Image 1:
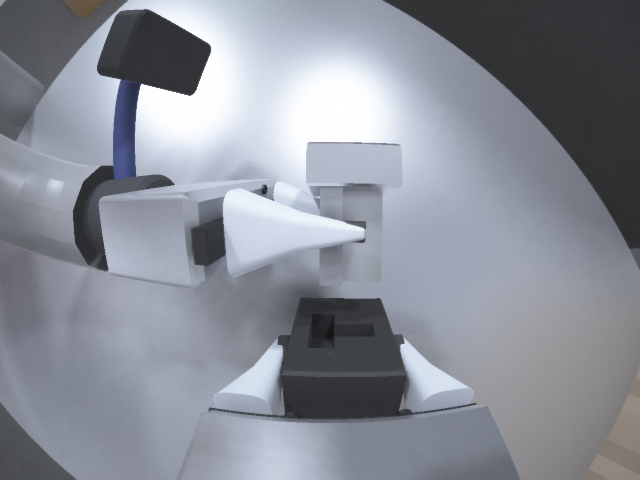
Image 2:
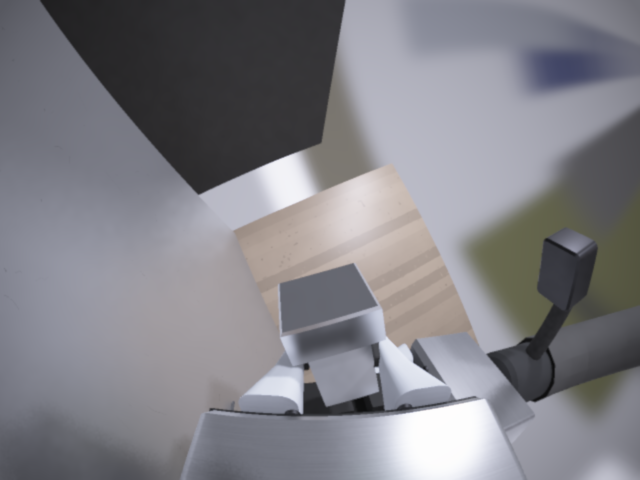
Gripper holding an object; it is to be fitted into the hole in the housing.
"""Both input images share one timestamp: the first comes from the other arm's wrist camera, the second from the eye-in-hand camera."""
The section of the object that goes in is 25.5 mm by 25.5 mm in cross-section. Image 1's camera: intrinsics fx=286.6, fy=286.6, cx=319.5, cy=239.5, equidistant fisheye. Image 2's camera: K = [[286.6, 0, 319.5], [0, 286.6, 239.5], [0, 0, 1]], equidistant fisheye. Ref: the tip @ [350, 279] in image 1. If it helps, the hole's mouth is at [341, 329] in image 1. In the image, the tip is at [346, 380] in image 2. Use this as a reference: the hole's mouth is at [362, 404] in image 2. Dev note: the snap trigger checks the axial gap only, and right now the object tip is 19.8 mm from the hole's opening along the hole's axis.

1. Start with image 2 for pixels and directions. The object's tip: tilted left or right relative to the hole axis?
right
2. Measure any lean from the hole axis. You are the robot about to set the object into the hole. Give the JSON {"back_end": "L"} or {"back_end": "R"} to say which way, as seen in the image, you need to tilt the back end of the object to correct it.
{"back_end": "R"}
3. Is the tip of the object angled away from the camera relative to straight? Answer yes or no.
yes
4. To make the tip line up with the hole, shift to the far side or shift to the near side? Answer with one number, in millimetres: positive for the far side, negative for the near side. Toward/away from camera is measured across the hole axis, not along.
-0.5
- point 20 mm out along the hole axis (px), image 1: [343, 287]
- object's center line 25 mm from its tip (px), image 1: [351, 221]
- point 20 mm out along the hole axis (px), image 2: [365, 381]
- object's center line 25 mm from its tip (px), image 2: [337, 346]
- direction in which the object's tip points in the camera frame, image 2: [0.23, 0.89, 0.39]
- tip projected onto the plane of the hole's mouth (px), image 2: [345, 402]
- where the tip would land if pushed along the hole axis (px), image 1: [348, 319]
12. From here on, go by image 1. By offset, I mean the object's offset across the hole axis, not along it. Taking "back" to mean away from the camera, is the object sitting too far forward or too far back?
too far back
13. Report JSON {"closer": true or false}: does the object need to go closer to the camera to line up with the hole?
{"closer": true}
